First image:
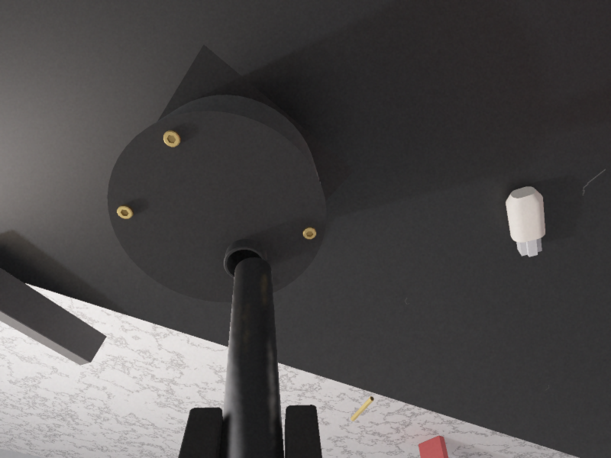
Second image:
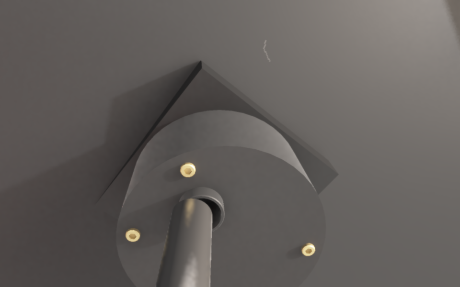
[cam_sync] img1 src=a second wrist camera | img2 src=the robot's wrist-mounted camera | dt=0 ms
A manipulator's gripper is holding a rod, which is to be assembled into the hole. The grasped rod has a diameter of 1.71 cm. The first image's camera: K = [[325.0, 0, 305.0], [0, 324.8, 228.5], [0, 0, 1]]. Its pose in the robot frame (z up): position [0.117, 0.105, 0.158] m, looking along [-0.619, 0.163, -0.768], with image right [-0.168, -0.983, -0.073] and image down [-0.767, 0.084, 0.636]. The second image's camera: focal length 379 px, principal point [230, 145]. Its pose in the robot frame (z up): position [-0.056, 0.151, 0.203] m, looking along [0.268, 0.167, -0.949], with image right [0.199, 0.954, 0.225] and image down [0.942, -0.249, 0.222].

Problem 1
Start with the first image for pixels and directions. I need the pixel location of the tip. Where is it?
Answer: [253, 272]
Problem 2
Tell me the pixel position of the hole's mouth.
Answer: [245, 264]
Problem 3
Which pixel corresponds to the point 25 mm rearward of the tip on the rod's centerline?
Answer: [253, 311]
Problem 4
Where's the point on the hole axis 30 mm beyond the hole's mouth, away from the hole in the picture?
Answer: [238, 309]
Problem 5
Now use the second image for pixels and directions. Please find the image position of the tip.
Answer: [191, 216]
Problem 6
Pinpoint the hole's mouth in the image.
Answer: [201, 215]
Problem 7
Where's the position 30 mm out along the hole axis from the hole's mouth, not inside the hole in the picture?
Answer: [202, 263]
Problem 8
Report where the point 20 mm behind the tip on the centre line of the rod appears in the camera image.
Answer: [188, 245]
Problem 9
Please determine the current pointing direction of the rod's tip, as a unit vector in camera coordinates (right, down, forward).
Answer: [-0.03, -0.37, 0.93]
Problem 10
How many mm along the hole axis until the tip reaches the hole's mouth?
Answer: 3.3 mm
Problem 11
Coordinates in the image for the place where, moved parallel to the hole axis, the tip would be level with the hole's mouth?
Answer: [191, 212]
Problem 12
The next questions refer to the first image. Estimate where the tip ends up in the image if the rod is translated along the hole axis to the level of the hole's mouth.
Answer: [253, 267]
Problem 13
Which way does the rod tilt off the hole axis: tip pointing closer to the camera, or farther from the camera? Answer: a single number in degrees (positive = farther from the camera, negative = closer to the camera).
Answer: -1
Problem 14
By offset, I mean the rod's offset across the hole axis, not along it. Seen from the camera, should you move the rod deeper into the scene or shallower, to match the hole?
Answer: Shallower
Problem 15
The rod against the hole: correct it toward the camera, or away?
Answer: toward the camera
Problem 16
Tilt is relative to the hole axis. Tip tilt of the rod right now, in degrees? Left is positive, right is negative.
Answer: +4°
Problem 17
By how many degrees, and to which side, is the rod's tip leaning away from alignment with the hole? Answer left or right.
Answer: 4 degrees, left
